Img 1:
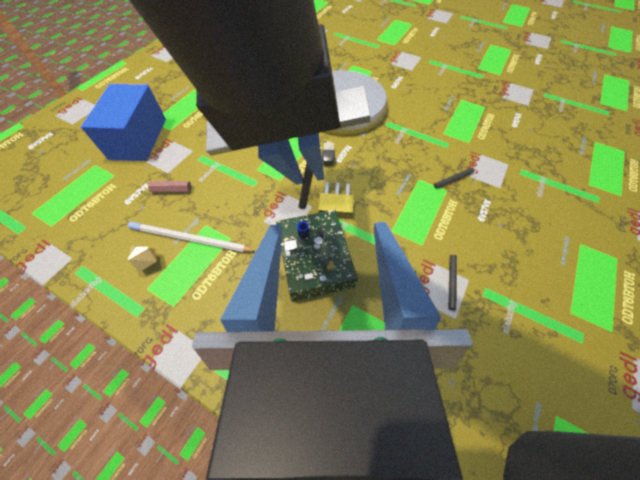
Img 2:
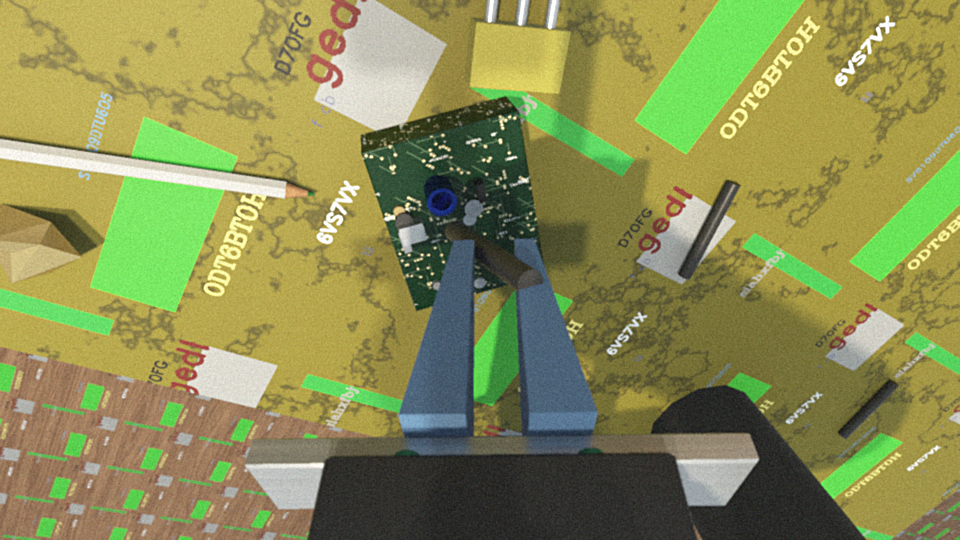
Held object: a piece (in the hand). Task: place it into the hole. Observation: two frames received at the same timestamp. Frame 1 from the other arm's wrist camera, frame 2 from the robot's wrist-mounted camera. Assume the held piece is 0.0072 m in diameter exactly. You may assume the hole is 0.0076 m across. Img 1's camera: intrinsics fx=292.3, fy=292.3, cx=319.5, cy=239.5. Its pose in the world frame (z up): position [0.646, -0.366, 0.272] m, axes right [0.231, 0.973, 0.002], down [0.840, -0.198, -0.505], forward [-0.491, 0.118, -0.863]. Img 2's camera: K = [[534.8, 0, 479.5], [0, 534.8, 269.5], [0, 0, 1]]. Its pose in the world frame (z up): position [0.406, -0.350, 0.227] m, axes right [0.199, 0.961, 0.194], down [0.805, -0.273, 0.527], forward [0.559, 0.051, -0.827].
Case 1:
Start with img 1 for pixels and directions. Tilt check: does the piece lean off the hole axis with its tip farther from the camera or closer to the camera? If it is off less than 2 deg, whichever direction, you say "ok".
closer

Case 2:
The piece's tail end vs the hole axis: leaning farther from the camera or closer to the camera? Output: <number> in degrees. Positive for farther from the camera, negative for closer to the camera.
12

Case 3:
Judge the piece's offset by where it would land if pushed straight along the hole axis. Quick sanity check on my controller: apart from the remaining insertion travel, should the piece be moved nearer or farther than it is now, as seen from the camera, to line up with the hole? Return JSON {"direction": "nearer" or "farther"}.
{"direction": "nearer"}

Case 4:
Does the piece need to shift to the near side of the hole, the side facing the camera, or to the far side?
near

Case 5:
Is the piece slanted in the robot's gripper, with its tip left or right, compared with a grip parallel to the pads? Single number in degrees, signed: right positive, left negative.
-23
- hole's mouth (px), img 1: (303, 226)
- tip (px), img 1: (302, 206)
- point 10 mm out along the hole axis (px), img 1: (302, 220)
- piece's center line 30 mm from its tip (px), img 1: (307, 177)
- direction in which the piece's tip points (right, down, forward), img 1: [-0.19, 0.68, 0.71]
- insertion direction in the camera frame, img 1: [0.00, 0.50, 0.86]
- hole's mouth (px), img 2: (442, 202)
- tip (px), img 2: (454, 230)
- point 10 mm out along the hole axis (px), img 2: (445, 214)
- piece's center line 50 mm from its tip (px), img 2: (520, 276)
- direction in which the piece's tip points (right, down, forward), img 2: [-0.38, -0.30, 0.88]
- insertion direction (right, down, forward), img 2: [-0.19, -0.53, 0.83]
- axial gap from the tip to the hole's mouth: 27 mm
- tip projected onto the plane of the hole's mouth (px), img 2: (443, 197)
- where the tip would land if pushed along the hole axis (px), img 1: (303, 224)

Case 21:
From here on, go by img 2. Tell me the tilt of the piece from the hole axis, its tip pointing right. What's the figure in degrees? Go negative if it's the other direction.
-14

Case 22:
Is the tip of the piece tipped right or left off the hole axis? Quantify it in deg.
left, 14 deg
